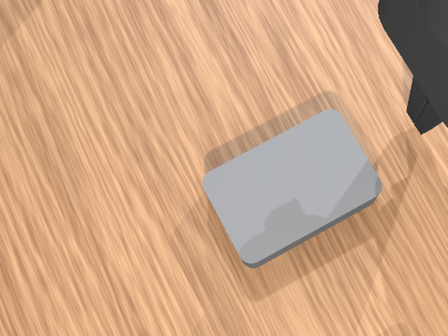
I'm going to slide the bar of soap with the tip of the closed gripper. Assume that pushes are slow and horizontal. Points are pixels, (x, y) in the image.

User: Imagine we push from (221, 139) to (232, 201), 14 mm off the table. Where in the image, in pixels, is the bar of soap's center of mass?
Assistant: (291, 188)

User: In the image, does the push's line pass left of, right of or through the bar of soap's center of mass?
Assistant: Left of it

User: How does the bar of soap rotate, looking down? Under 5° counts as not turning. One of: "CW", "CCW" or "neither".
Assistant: CCW
